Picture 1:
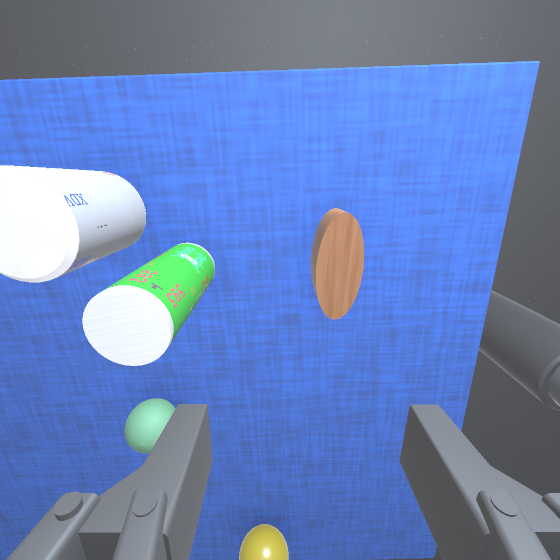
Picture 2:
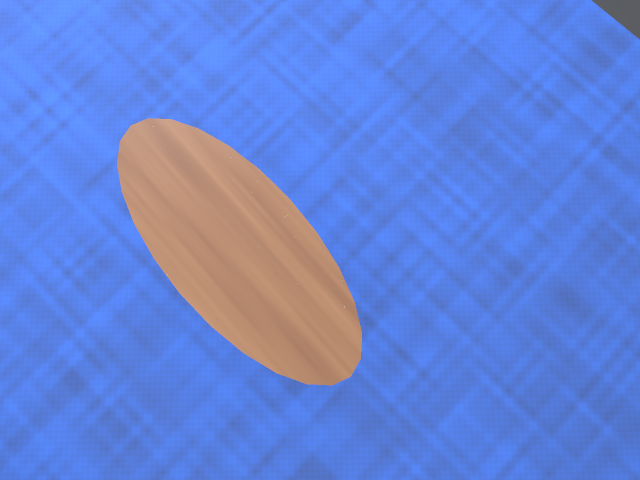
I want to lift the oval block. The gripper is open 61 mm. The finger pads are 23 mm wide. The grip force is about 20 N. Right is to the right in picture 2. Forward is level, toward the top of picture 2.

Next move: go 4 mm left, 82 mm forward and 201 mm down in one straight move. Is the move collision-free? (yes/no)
yes
